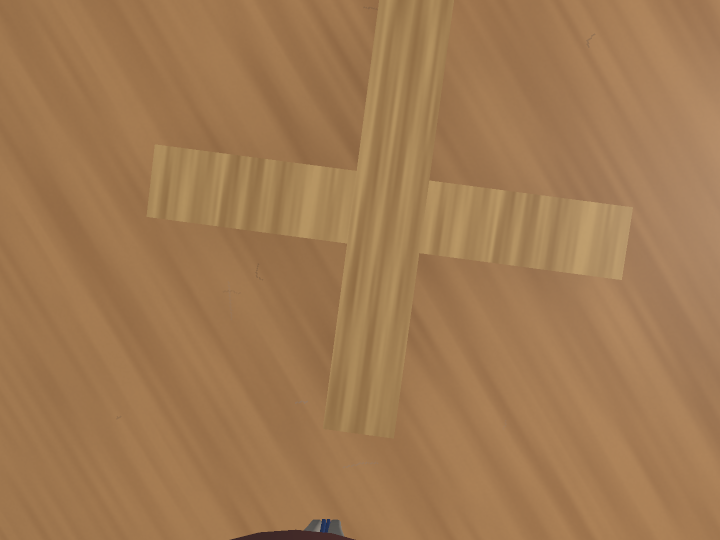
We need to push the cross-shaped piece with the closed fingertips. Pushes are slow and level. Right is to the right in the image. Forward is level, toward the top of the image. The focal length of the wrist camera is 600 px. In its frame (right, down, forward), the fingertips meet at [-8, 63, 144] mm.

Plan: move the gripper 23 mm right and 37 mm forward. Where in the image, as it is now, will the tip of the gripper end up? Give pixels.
[423, 377]

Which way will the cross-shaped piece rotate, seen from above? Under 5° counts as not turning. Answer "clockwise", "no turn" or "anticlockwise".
anticlockwise

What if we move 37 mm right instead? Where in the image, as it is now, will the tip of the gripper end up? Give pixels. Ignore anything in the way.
[481, 531]

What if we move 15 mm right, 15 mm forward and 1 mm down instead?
[388, 469]
